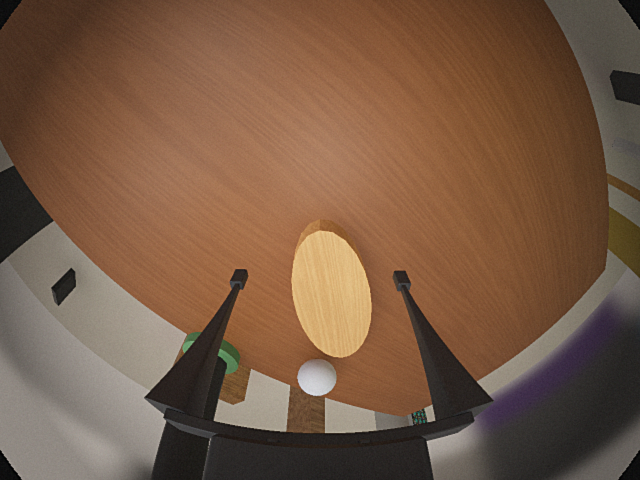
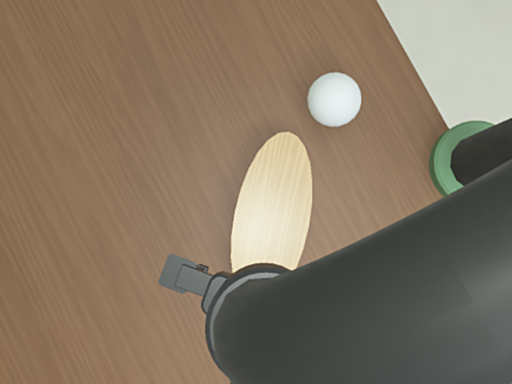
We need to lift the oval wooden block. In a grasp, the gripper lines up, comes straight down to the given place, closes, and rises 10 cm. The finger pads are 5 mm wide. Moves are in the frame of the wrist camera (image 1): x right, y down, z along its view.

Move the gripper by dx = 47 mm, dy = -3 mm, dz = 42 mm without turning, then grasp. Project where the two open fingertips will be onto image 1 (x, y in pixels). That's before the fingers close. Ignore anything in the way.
(311, 264) and (425, 263)

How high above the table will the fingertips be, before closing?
12 mm

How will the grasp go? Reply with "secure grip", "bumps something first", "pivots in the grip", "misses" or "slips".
bumps something first
